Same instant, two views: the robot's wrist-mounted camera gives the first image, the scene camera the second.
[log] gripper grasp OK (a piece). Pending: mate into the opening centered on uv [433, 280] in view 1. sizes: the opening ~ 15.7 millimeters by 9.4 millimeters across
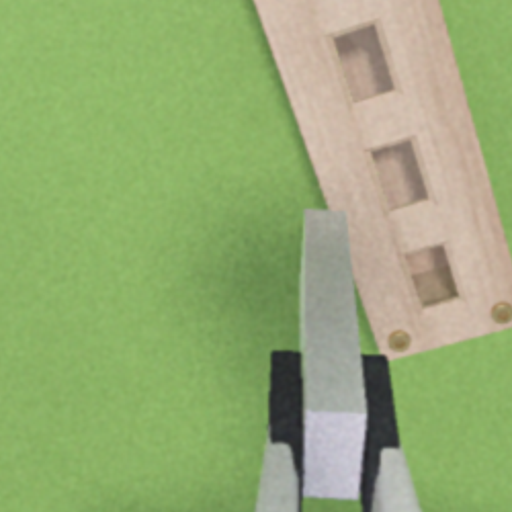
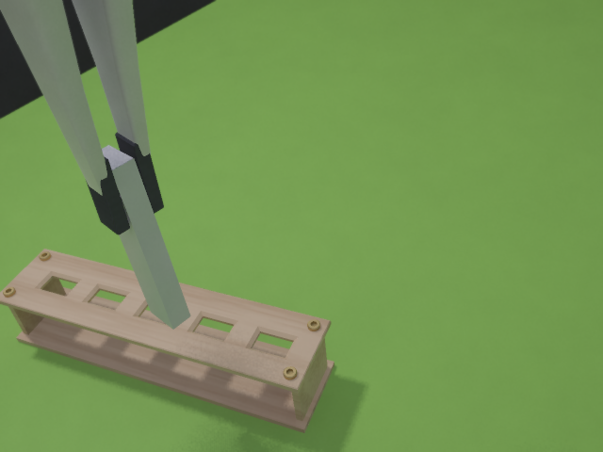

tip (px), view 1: (323, 242)
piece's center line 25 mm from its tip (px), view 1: (325, 300)
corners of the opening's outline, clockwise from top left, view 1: (405, 258), (444, 247), (461, 301), (423, 312)
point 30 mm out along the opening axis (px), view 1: (450, 352)
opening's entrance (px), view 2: (271, 342)
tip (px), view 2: (170, 314)
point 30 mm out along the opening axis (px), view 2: (262, 292)
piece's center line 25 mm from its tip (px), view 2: (152, 267)
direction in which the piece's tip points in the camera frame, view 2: [0.14, 0.78, 0.62]
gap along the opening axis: 25.7 mm
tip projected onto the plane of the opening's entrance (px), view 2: (184, 356)
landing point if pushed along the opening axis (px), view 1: (320, 188)
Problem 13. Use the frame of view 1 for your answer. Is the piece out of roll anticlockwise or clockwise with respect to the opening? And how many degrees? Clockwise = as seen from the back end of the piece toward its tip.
22 degrees clockwise
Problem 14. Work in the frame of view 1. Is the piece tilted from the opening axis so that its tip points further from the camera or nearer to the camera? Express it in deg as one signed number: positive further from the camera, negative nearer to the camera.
4
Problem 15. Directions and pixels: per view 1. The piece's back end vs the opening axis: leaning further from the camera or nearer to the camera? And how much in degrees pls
4 degrees nearer
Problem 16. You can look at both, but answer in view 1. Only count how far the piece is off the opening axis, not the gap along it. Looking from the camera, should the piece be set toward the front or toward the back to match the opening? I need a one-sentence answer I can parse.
It should be set toward the back.
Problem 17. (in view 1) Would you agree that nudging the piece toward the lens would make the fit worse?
Yes
